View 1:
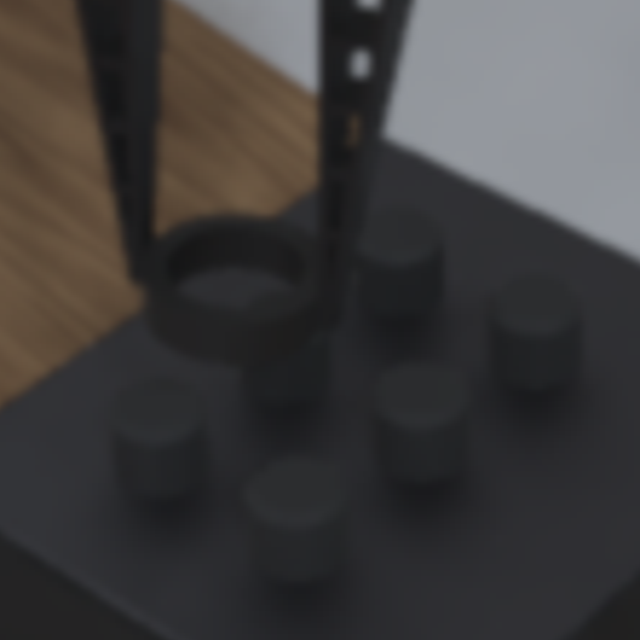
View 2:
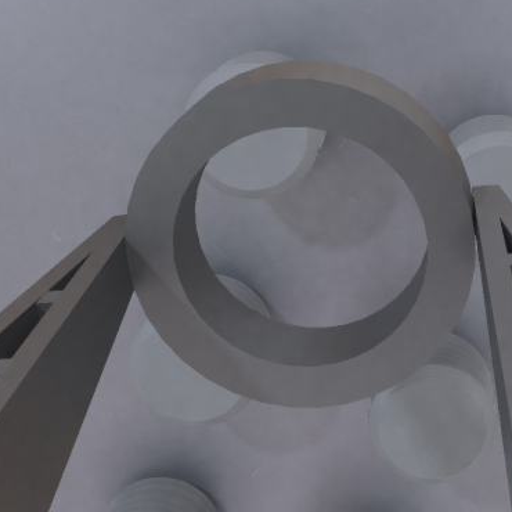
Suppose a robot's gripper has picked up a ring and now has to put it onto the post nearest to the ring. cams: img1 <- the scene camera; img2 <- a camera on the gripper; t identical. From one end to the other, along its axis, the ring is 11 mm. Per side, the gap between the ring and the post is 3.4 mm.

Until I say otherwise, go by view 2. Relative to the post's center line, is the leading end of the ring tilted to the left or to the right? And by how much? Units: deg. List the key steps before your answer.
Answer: Leading end at (312, 219)
10 mm back along its center line: (301, 247)
If it were straight, that would be at (304, 242)
The difference has a component of 3.0 px to the left
At about 8.53 px/mm, that's 3.0 / 8.53 = 0.4 mm
Its tail end leans asin(0.4 / 10) = 2° that way, so its leading end points to the right
=> right, 2°
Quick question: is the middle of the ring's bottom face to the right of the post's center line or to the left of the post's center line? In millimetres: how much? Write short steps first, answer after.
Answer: Leading end at (312, 219), post at (249, 134)
Gap along the axis ≈ 43.4 mm
Pushed straight on, it lands at (337, 149)
Its miss has a component of 87.8 px to the right
Scale that way ≈ 6.09 px/mm
Offset = 87.8 / 6.09 = 14.4 mm
=> right, 14.4 mm
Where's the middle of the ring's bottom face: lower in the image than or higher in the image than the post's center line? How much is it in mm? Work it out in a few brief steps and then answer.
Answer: Leading end at (312, 219), post at (249, 134)
Gap along the axis ≈ 43.4 mm
Pushed straight on, it lands at (337, 149)
Its miss has a component of 15.5 px toward the bottom of the picture
Scale that way ≈ 5.96 px/mm
Offset = 15.5 / 5.96 = 2.6 mm
=> lower, 2.6 mm
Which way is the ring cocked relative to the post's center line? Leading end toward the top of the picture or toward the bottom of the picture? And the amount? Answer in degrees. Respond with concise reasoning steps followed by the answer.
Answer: Leading end at (312, 219)
10 mm back along its center line: (301, 247)
If it were straight, that would be at (304, 242)
The difference has a component of 4.9 px toward the bottom of the picture
At about 8.16 px/mm, that's 4.9 / 8.16 = 0.6 mm
Its tail end leans asin(0.6 / 10) = 3° that way, so its leading end points toward the top of the picture
=> up, 3°
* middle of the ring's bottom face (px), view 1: (235, 308)
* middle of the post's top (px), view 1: (295, 485)
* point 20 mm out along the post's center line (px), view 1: (292, 416)
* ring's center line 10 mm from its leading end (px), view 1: (235, 271)
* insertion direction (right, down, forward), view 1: [0.05, 0.81, 0.58]
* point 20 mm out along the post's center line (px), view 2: (228, 160)
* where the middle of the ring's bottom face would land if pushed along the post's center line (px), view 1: (243, 460)
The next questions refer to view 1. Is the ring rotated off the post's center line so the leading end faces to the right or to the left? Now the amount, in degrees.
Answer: left, 3°
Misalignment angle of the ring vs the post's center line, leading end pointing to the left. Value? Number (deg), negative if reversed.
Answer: 3
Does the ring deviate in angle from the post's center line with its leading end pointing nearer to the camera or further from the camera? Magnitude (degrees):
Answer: nearer, 2°
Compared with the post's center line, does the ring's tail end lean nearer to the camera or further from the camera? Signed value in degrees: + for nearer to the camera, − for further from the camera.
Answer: -2
